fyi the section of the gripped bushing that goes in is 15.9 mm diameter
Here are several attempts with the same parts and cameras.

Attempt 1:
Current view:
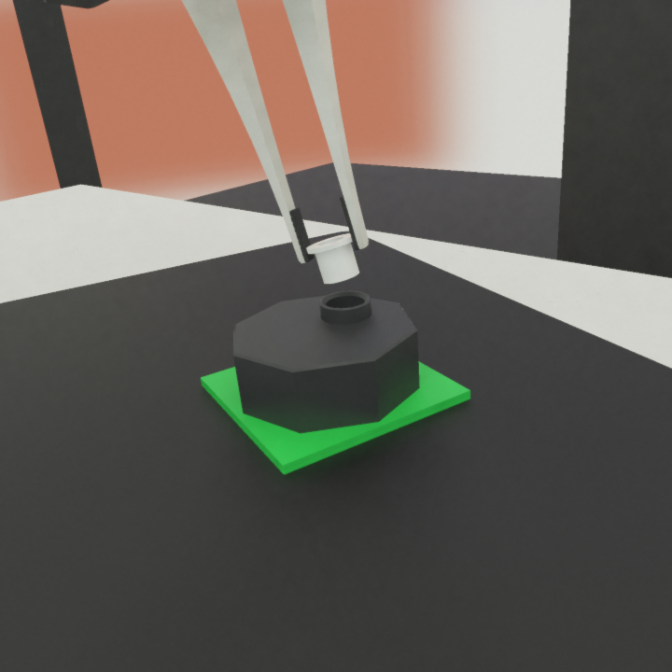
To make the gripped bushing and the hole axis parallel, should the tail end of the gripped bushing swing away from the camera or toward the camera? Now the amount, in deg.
8 degrees toward
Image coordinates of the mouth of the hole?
[345, 299]
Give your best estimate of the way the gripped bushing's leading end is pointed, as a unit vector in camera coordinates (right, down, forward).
[0.29, 0.92, 0.26]

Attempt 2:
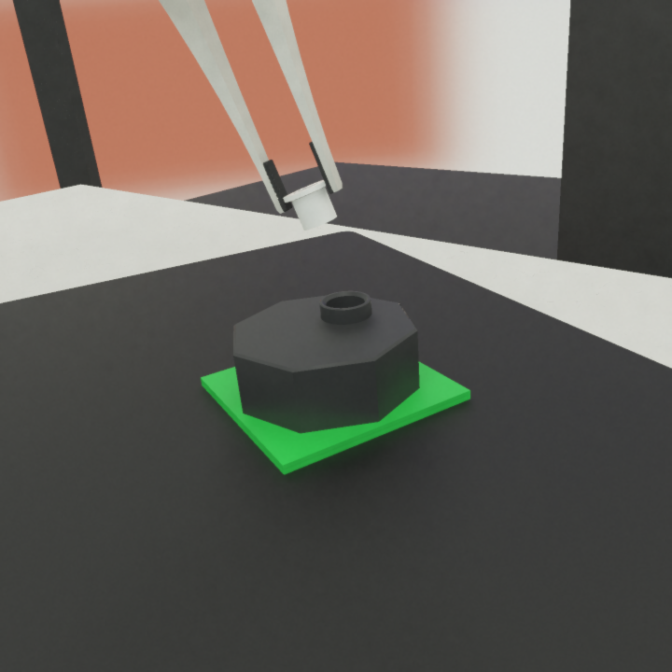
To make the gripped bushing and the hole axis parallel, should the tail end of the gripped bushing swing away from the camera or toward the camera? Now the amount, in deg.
7 degrees toward
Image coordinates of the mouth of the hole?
[345, 299]
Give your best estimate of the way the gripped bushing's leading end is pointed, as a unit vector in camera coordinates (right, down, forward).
[0.38, 0.88, 0.27]
